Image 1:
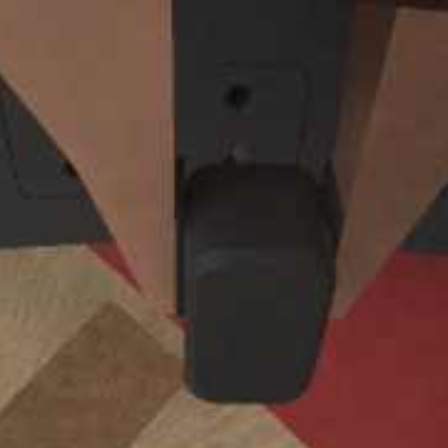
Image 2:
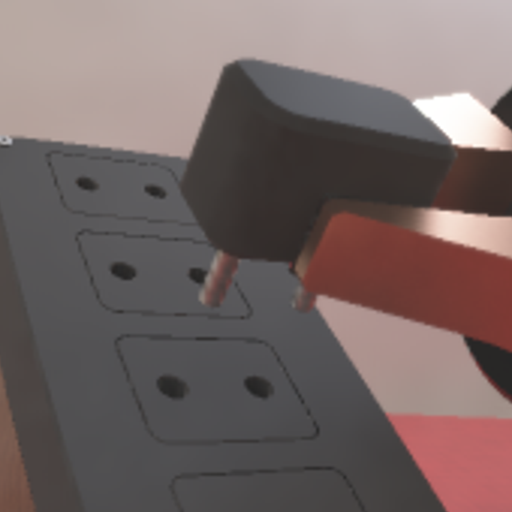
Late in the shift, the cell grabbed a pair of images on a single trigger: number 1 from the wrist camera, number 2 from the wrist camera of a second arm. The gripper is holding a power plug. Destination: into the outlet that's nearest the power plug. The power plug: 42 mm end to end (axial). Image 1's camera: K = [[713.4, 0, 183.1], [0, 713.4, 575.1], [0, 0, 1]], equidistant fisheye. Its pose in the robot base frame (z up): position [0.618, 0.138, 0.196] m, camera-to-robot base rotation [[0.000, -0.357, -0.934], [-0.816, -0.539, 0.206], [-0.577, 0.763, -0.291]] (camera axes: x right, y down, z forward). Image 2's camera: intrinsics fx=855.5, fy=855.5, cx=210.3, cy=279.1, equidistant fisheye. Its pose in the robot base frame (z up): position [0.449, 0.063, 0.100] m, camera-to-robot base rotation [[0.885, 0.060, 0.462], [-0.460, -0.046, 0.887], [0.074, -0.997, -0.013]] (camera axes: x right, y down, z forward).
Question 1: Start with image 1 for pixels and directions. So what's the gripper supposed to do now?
It's lined up and straight, so push it straight in.
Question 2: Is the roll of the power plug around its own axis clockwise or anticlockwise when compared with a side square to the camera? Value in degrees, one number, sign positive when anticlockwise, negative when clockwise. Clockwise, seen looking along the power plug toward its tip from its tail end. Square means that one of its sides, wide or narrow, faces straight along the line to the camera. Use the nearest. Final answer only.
-7
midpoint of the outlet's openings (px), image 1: (237, 133)
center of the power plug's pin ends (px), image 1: (242, 187)
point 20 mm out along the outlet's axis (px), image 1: (242, 186)
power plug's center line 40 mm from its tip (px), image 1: (254, 335)
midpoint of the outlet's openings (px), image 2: (217, 387)
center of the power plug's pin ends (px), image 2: (256, 304)
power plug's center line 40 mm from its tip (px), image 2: (344, 109)
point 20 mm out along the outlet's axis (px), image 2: (254, 307)
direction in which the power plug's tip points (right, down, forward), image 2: [-0.33, 0.79, 0.52]
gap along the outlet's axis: 20.7 mm
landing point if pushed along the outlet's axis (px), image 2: (217, 386)
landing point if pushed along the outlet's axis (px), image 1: (236, 132)
